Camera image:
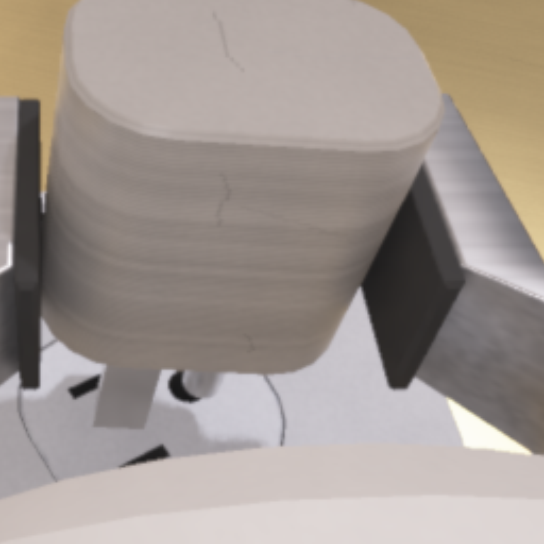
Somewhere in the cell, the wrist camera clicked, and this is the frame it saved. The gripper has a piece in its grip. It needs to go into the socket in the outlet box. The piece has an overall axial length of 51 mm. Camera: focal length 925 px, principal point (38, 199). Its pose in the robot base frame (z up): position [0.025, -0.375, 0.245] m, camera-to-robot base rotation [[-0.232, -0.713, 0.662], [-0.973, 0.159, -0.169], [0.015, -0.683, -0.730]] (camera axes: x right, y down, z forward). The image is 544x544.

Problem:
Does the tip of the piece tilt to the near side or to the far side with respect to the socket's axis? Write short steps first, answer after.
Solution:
If it were straight, the piece would be seen about 33° from end-on
It's seen about 35° from end-on
Its back end leans 35 - 33 = 2° to the far side, so its tip points to the near side
Final answer: near side

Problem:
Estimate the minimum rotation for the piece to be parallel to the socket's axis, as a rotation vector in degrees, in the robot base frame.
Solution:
[-4, -1, 0]

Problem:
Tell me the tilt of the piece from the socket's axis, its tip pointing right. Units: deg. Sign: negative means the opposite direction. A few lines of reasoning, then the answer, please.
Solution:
Tip at (155, 382)
50 mm back along its center line: (247, 65)
If it were straight, that would be at (216, 75)
The difference has a component of 29.2 px right
At about 11.5 px/mm, that's 29.2 / 11.5 = 2.5 mm
Its back end leans asin(2.5 / 50) = 3° that way, so its tip points left
Final answer: -3

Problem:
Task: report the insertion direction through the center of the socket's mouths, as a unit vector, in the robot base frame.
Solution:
[0.00, 0.00, -1.00]

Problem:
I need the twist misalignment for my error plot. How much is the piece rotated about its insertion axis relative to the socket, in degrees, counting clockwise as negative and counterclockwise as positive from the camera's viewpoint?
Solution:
-30°

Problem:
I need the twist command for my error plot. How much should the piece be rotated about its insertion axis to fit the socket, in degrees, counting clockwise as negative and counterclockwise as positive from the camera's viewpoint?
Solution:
30°
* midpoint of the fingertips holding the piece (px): (197, 155)
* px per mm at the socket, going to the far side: 6.6
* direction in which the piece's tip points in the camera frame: [-0.08, 0.70, 0.71]
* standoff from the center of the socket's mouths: 5.5 mm
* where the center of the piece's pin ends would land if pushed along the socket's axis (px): (150, 404)
